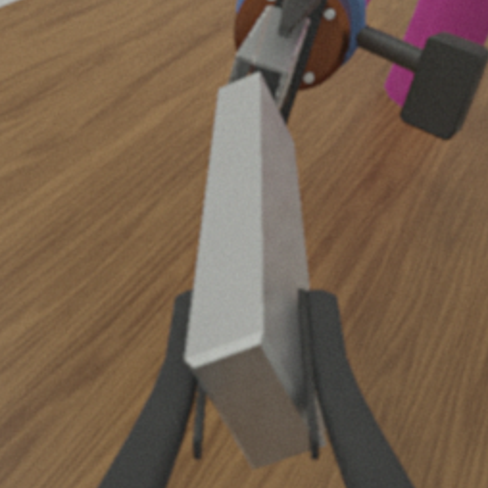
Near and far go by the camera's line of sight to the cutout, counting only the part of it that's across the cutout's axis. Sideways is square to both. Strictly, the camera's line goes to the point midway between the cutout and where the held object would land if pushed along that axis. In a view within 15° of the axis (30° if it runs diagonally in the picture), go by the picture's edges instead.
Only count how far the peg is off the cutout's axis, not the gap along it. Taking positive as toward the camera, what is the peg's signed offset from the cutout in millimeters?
+5 mm
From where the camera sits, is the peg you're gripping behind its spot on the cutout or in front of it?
In front
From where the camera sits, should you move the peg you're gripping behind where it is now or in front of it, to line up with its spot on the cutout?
Behind
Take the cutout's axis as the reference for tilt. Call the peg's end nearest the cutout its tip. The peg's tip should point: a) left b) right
b
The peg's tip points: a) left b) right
a
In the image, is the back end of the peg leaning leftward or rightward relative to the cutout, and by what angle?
Rightward, 10°
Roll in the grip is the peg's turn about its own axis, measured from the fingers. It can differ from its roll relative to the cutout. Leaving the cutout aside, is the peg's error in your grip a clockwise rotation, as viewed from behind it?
No
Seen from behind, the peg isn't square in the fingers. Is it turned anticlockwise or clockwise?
anticlockwise
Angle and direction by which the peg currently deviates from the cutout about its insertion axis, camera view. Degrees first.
40° counterclockwise
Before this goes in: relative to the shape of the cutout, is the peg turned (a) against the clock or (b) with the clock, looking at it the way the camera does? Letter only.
a
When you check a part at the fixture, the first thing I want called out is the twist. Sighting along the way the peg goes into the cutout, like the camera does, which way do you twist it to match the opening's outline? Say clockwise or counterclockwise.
clockwise
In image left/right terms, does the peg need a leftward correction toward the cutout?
Yes
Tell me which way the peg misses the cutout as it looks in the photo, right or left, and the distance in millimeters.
Right, 4 millimeters
